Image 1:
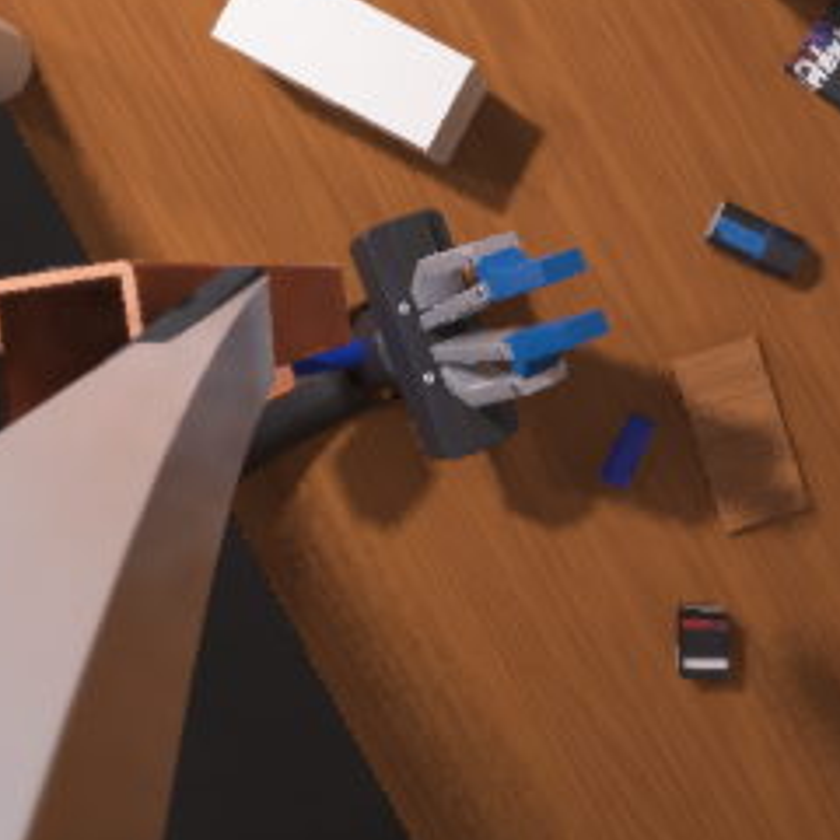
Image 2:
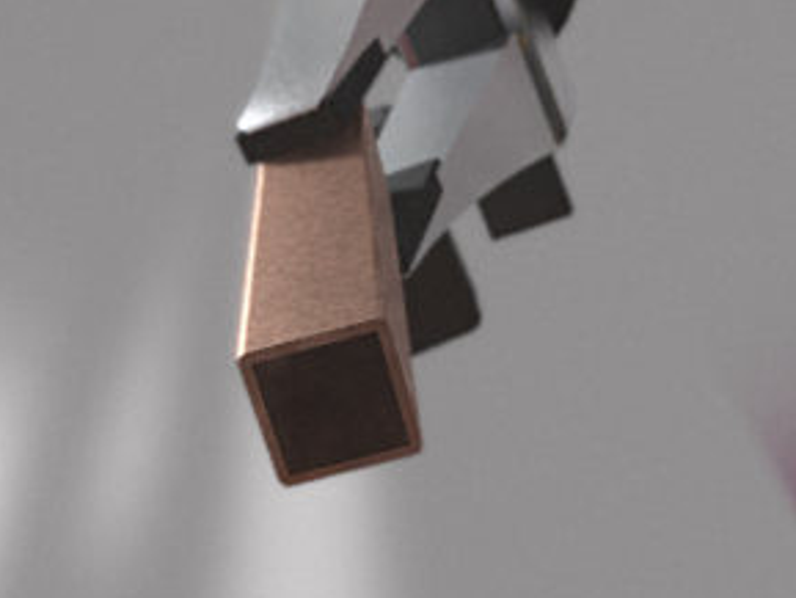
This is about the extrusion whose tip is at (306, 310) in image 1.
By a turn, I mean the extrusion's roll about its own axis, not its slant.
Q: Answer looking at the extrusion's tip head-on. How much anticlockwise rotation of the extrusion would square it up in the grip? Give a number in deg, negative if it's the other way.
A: +9
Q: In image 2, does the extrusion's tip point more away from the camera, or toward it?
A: Toward
